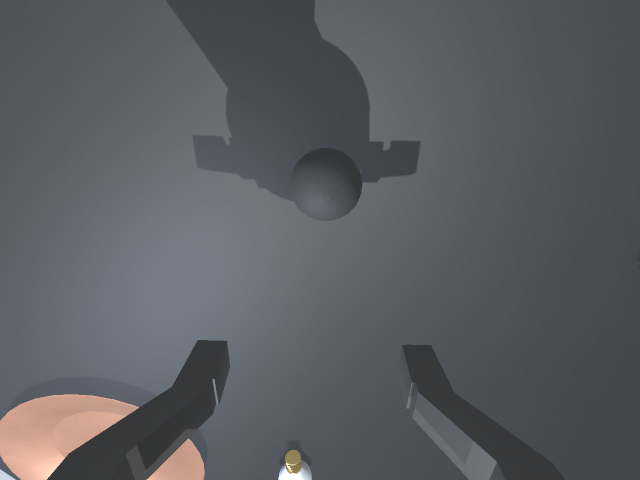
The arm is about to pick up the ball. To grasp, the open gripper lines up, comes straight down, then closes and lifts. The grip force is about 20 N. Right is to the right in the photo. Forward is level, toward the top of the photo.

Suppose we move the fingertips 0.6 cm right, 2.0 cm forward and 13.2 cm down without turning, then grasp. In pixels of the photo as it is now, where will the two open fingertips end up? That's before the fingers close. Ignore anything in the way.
[278, 183] and [375, 185]

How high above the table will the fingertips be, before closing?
1.7 cm

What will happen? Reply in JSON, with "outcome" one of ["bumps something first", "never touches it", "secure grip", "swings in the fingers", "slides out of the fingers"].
{"outcome": "secure grip"}
